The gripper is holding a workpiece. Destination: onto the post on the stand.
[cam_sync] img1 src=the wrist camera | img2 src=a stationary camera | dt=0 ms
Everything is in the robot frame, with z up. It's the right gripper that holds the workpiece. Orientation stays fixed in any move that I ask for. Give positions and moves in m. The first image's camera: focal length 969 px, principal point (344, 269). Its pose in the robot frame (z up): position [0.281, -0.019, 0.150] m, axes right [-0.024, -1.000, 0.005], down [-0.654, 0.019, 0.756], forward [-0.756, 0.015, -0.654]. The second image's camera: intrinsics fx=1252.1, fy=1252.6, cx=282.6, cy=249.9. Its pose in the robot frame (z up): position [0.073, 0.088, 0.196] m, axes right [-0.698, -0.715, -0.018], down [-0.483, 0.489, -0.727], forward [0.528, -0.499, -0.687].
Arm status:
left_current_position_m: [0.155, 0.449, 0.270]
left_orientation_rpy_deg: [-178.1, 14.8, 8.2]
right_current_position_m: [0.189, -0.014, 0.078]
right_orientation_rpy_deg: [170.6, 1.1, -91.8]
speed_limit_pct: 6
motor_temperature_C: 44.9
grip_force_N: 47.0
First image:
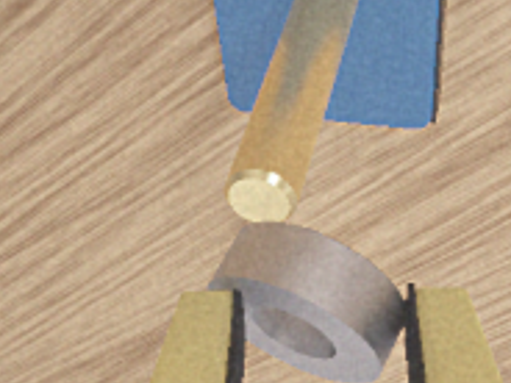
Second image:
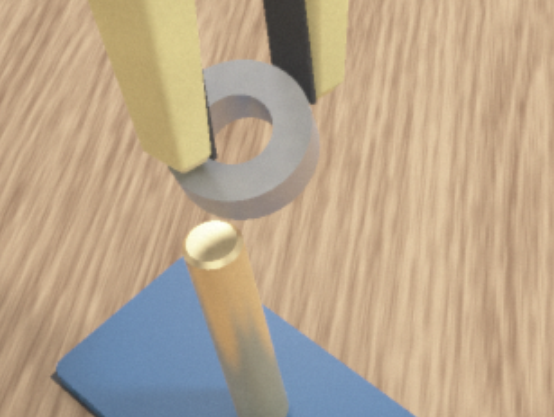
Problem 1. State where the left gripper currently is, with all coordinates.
[0.155, 0.449, 0.270]
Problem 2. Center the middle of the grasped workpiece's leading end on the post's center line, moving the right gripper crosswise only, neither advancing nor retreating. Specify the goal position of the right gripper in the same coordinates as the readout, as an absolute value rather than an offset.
[0.189, -0.003, 0.076]
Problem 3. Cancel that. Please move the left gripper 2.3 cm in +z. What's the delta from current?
[0.000, 0.000, 0.023]
